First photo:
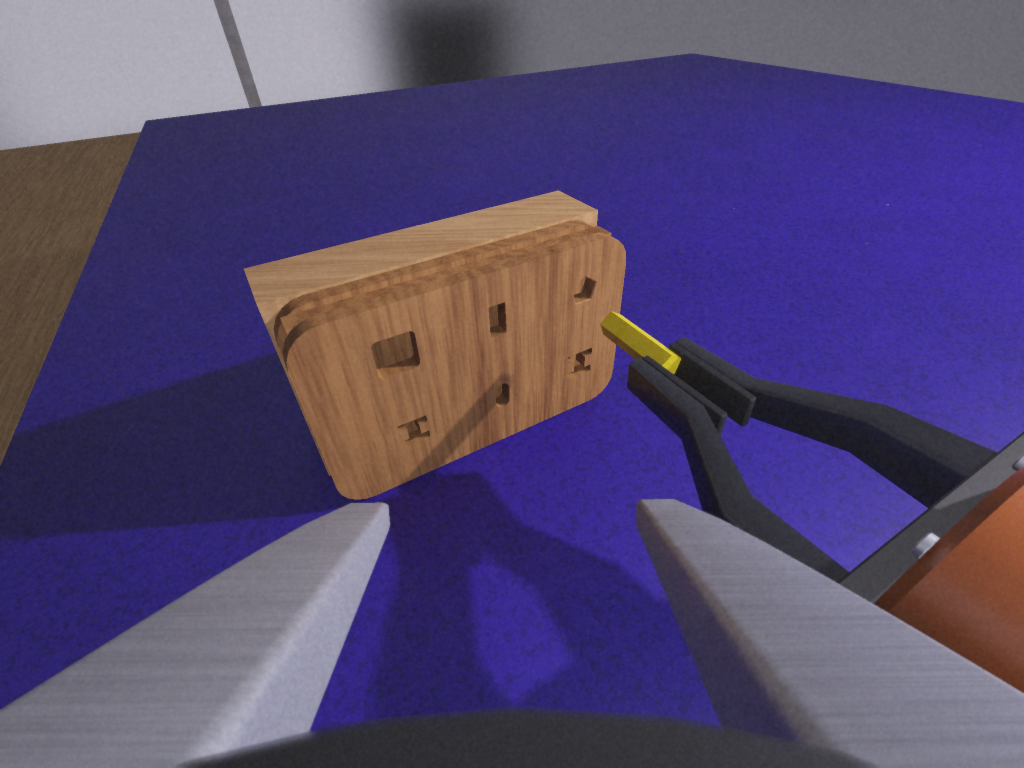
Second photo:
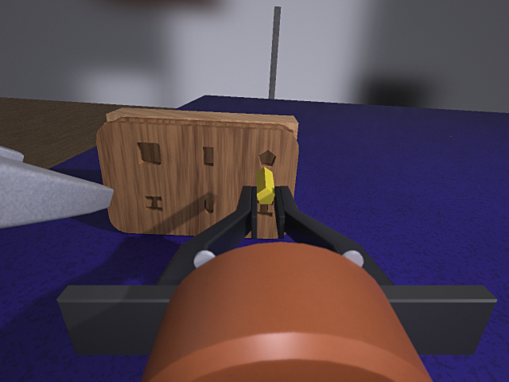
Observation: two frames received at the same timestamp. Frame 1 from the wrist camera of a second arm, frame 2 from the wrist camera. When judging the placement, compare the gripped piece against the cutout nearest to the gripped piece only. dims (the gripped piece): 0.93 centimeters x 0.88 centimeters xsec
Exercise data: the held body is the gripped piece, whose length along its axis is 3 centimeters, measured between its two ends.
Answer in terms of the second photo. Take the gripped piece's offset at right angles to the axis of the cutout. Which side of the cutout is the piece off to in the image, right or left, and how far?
Left, 2.7 mm
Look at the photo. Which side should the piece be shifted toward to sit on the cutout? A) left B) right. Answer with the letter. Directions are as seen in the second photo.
B
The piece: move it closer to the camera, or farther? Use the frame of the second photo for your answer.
Closer
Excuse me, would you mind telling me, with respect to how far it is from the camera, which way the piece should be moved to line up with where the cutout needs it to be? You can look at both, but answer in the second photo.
Nearer the camera
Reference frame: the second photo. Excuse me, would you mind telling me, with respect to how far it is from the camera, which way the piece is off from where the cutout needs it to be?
Too far from the camera
